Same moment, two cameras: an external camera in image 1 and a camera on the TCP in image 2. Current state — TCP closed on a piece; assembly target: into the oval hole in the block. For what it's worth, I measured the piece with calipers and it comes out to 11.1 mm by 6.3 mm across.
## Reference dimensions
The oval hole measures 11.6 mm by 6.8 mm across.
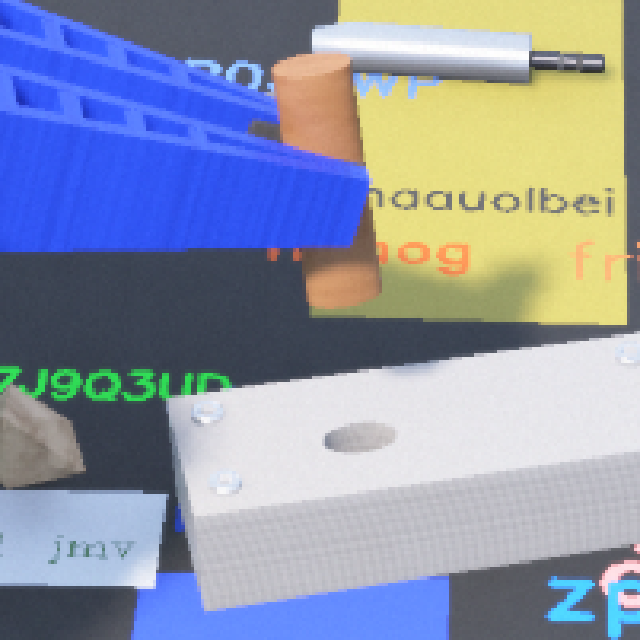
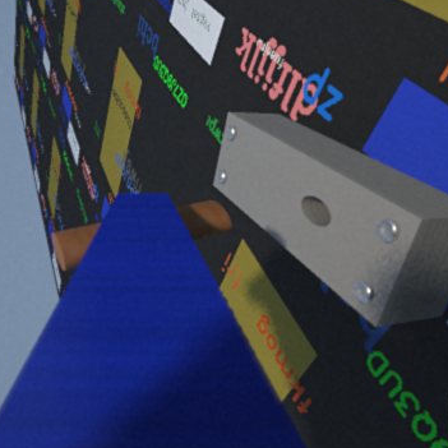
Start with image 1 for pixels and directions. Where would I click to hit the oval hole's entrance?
[360, 437]
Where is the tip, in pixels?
[345, 295]
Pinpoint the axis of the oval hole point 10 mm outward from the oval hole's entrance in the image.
[357, 389]
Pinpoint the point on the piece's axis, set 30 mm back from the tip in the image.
[318, 114]
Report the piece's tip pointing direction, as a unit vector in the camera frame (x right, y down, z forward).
[0.02, 0.75, 0.66]
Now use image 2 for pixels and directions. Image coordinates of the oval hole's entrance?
[315, 210]
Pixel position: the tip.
[218, 215]
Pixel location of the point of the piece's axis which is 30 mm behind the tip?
[94, 243]
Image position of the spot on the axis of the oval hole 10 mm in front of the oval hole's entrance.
[283, 212]
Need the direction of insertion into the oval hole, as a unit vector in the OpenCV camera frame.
[0.94, -0.03, 0.35]
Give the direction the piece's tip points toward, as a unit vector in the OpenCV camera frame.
[0.92, -0.18, 0.34]
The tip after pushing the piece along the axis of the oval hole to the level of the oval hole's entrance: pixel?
[319, 211]
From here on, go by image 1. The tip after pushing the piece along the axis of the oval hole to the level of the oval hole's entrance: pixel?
[352, 441]
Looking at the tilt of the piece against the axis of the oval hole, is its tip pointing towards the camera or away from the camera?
towards
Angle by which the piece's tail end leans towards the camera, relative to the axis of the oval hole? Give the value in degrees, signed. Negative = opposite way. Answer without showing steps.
-7
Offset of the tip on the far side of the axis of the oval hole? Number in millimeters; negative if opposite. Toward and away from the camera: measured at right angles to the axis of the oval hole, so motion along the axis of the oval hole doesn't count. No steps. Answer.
-0.8
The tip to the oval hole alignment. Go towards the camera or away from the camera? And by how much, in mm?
away, 0.8 mm
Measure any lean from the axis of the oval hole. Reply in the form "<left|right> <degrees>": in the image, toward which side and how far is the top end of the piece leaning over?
left 5
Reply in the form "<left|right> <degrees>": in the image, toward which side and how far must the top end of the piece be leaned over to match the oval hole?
right 5
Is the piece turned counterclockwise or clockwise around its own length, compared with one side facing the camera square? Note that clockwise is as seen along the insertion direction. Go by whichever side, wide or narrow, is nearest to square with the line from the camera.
counterclockwise
